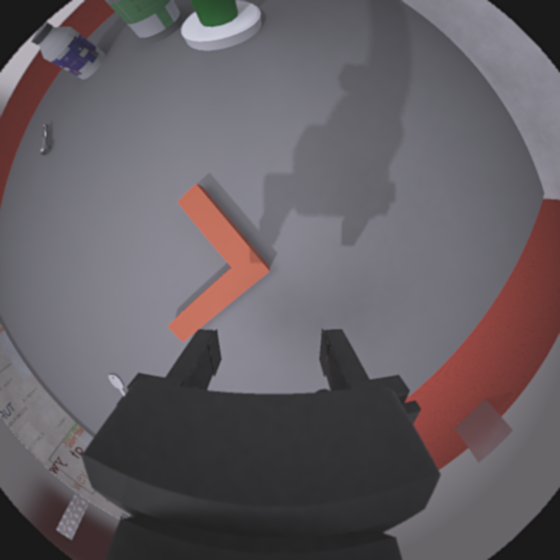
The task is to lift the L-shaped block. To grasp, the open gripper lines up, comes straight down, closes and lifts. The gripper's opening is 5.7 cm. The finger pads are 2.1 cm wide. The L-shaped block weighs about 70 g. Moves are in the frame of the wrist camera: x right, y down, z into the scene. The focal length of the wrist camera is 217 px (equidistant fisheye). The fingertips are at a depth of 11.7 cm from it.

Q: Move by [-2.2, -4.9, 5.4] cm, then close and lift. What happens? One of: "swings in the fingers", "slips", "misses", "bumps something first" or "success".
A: misses

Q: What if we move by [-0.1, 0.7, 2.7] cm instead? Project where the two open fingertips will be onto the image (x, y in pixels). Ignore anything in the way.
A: [229, 343] and [311, 343]

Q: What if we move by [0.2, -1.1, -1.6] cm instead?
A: [214, 331] and [331, 331]
